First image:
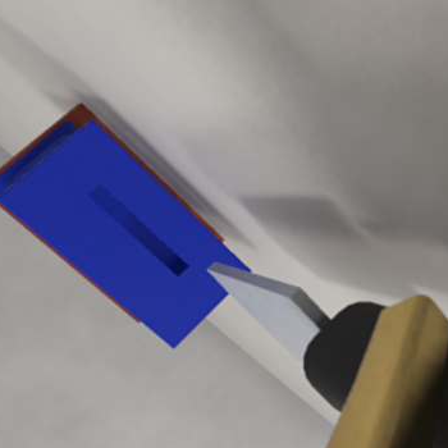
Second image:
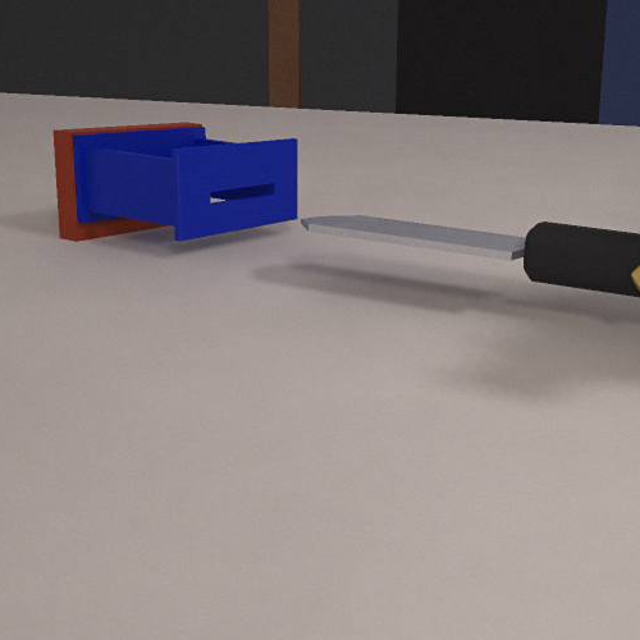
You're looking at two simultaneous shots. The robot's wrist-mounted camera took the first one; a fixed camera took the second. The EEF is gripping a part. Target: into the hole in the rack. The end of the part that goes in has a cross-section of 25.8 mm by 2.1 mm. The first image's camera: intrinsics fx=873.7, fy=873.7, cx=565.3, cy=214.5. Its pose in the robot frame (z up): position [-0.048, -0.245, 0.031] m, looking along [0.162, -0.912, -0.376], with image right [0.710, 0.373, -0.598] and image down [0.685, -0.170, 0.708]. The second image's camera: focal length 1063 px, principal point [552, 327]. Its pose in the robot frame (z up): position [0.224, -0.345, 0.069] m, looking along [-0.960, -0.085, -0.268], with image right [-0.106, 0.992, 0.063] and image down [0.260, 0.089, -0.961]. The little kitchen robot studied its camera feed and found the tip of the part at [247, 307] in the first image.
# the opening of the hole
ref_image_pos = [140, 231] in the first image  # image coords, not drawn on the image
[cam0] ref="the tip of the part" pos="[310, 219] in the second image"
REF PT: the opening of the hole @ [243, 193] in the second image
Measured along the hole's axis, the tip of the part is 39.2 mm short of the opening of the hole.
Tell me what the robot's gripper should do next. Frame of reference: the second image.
Swing the part's tail end 5.1 deg closer to the camera, pivoting on its tip. Turn it 2.9 deg counterclockwise, as seen from its tail end. Shift the part 4 mm up in the image and 17 mm farther from the camera. Then guide it straight in.
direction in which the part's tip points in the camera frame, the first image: [-0.55, -0.02, 0.84]
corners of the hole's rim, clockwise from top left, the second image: [210, 192], [274, 183], [274, 194], [210, 204]
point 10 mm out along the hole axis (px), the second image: [269, 197]
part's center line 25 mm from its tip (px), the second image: [391, 230]
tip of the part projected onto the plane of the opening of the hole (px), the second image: [200, 201]
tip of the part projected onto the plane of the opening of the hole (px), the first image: [197, 281]
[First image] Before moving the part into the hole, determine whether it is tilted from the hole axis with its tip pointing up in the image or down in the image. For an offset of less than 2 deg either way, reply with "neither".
down
